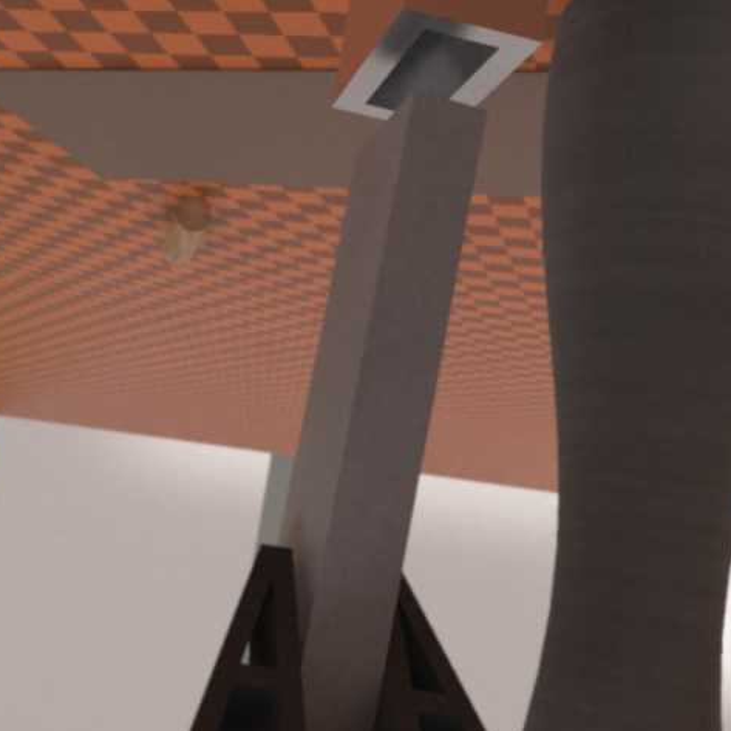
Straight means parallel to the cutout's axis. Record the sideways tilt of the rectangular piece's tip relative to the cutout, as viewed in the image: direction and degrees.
Right, 2.3°
